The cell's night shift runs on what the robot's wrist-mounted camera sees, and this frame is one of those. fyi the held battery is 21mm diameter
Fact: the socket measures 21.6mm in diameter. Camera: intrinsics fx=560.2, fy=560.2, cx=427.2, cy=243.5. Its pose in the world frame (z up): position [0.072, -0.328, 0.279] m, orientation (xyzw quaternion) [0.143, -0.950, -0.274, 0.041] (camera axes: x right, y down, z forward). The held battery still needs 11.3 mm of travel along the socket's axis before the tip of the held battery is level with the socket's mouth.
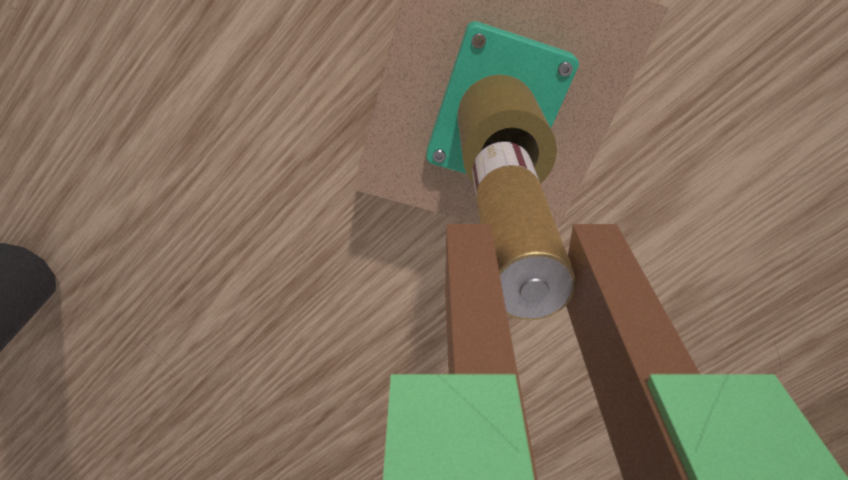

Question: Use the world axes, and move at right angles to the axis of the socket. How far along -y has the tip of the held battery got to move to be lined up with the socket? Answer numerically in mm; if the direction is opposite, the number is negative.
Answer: +2

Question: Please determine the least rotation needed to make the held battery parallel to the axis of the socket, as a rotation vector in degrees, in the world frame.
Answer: [0, 0, 0]

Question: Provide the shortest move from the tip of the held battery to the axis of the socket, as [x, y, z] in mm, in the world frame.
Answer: [-3.7, -1.7, 0.0]

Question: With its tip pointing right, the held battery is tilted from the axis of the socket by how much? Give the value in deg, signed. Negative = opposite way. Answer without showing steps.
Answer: 0

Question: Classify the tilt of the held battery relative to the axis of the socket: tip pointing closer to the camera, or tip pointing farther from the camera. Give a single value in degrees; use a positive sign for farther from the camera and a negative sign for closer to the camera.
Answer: 0

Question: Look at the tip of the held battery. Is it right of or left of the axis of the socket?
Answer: left

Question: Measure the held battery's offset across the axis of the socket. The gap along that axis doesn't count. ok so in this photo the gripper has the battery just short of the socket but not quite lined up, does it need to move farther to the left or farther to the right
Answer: farther to the right

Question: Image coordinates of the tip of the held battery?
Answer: [502, 169]

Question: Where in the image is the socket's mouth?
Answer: [509, 155]

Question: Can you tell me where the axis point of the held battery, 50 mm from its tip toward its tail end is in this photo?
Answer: [522, 245]

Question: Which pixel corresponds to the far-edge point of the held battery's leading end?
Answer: [509, 194]

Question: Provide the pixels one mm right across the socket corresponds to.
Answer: 2.8

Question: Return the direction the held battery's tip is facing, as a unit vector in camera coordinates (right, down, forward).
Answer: [0.00, -0.53, 0.85]

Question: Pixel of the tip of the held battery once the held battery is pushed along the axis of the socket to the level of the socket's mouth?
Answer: [498, 156]

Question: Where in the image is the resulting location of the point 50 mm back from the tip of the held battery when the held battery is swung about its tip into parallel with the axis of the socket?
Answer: [522, 245]
